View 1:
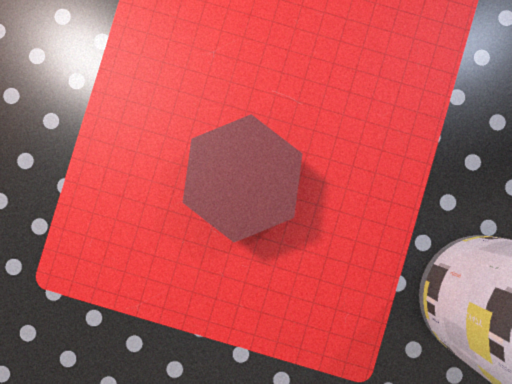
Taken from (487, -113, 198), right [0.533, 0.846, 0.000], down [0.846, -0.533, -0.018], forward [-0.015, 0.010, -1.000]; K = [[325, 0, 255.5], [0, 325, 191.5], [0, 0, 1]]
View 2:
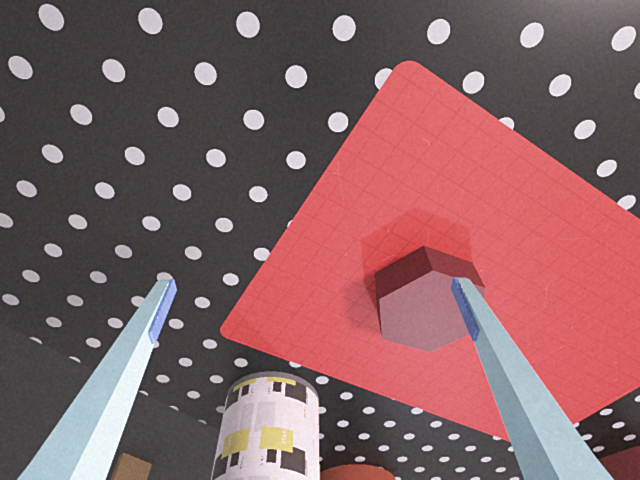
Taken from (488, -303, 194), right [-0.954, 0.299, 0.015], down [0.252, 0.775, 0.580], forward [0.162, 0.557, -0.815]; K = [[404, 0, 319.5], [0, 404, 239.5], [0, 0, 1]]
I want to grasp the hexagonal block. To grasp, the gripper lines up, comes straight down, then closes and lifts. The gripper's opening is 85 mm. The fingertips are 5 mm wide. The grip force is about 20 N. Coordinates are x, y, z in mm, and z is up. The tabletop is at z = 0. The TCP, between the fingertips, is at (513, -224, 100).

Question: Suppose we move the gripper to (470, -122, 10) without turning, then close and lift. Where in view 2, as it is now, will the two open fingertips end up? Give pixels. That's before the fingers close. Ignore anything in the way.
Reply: (361, 289) and (500, 288)

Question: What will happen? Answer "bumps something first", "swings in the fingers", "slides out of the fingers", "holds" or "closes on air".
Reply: holds

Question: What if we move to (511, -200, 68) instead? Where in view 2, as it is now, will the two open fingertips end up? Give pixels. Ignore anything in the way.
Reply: (229, 273) and (440, 272)

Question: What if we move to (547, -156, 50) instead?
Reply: (208, 329) and (373, 328)

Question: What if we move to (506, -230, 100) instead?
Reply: (187, 263) and (473, 262)

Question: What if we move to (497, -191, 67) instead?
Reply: (272, 279) and (477, 277)
